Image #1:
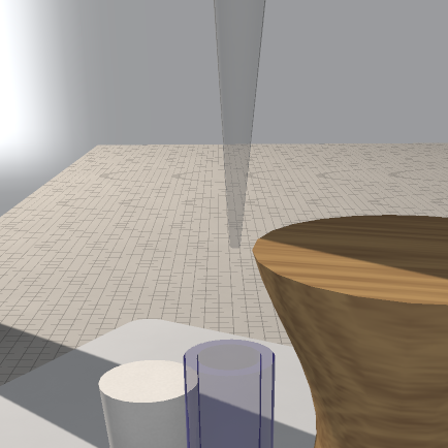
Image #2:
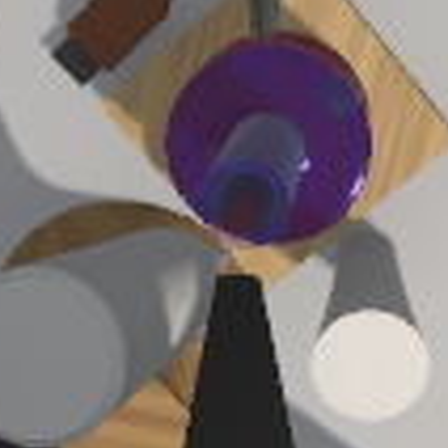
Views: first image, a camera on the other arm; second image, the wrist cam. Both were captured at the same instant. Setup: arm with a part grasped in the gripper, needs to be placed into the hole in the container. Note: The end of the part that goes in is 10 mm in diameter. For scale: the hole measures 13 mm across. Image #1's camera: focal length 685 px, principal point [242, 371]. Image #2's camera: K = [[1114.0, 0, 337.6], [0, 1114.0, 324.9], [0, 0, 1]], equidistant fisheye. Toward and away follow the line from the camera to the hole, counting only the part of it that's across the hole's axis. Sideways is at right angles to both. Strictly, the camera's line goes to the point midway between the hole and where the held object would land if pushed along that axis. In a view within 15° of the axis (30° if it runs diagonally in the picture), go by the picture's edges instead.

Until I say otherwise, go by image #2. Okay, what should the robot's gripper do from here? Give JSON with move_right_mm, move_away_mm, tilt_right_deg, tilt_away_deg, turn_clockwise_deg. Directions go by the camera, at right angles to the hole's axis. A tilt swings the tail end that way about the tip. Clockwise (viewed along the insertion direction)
{"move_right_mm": -0.4, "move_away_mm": -3.9, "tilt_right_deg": 6, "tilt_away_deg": 10, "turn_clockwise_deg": 0}
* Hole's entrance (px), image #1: [229, 356]
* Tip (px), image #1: [235, 246]
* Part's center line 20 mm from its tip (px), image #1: [236, 141]
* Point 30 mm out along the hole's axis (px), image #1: [227, 205]
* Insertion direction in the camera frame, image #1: [0.00, 0.91, 0.42]
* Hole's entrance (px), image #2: [244, 204]
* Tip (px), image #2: [227, 253]
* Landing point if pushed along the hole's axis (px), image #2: [239, 222]
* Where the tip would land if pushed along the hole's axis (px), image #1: [235, 349]
